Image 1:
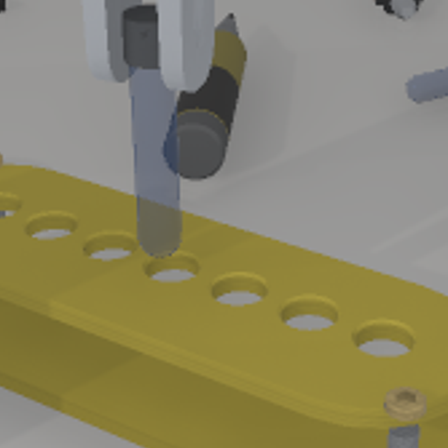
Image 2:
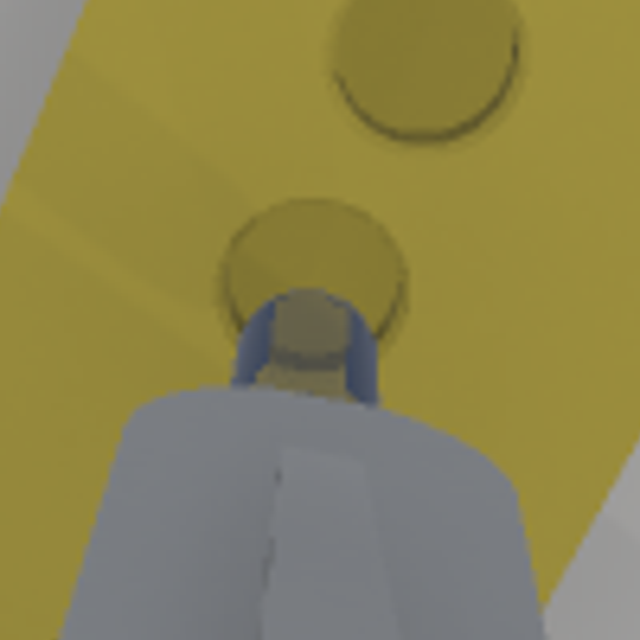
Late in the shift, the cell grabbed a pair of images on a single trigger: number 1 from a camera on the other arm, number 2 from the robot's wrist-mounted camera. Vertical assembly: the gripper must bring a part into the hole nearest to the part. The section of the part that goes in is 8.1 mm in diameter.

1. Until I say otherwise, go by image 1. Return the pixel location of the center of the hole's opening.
(172, 265)
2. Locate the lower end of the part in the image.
(160, 254)
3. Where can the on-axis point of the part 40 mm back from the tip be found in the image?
(151, 59)
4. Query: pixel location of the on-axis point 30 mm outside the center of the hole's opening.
(166, 123)
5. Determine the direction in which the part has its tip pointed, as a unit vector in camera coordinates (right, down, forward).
[-0.01, 0.90, 0.44]
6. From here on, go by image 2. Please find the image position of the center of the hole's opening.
(312, 292)
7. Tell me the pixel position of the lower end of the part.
(308, 340)
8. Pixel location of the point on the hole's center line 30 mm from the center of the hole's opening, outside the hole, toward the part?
(299, 475)
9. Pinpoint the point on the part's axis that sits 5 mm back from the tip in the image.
(306, 367)
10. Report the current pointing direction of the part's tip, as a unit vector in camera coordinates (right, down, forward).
[0.10, -0.35, 0.93]
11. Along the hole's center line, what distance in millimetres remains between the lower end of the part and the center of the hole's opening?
2.2 mm
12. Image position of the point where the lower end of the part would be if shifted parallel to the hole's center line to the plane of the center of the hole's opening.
(308, 329)
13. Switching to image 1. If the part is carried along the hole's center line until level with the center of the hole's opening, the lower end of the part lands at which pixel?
(161, 264)
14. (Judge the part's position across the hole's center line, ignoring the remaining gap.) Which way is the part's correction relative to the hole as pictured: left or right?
Right
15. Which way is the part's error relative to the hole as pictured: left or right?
Left
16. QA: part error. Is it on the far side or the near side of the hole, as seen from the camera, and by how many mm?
Far side, 0.7 mm
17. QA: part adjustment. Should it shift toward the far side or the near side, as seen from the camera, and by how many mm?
Near side, 0.7 mm
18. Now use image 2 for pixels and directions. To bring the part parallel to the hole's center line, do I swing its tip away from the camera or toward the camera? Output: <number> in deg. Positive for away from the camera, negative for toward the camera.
0
